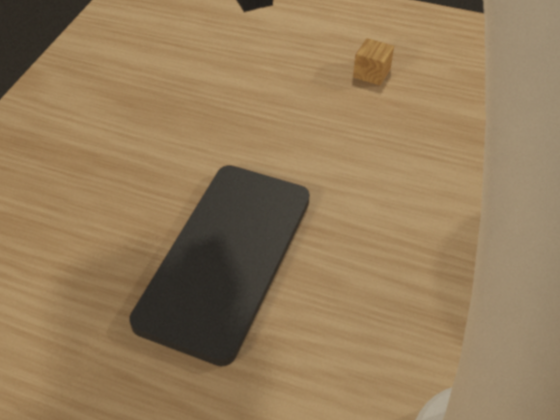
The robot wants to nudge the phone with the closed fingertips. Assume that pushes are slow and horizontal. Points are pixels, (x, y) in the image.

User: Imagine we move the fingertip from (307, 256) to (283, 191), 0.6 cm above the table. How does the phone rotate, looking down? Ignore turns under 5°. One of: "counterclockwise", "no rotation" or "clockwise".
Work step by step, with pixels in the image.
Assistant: In the image, it goes mostly up.
The center of mass is at (226, 255).
The push's line passes right of the center of mass.
Pushing up, right of the center of mass, turns it counterclockwise.
Answer: counterclockwise
